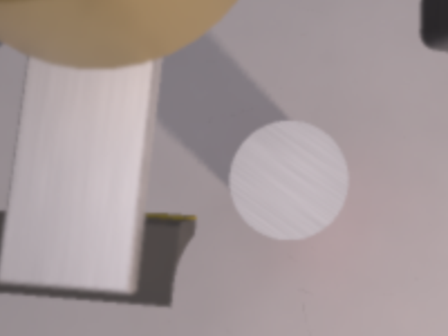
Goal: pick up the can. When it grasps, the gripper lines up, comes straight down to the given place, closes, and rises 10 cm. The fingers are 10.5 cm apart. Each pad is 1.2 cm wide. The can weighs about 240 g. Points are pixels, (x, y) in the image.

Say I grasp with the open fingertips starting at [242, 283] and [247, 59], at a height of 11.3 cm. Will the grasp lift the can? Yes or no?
No
